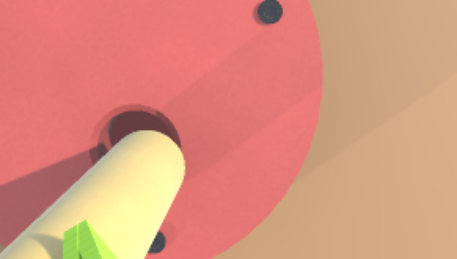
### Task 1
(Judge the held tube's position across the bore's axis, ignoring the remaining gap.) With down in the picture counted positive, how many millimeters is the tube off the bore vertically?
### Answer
3 mm
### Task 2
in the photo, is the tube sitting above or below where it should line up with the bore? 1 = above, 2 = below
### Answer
2
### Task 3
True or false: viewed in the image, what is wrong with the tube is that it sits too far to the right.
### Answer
True
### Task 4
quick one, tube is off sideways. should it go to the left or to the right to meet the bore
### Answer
to the left
